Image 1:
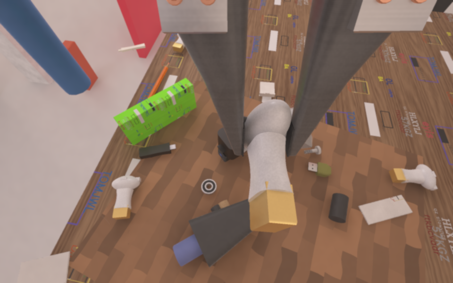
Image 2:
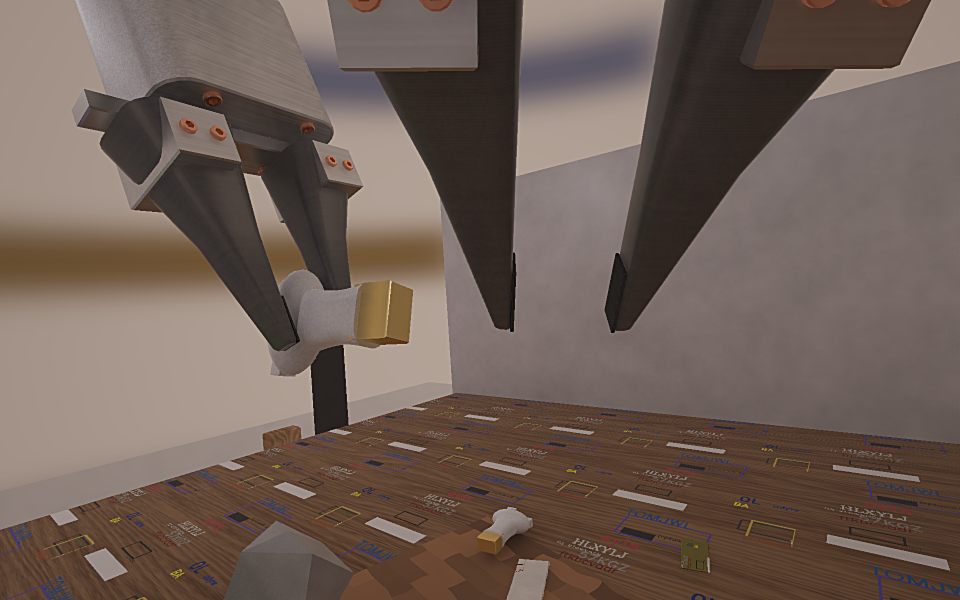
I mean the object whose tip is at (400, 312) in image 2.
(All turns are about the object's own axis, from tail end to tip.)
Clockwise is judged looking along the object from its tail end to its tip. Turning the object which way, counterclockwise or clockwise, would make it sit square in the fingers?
Clockwise
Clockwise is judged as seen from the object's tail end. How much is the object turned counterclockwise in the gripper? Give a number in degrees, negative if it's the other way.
17
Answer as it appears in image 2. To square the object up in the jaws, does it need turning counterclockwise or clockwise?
Counterclockwise
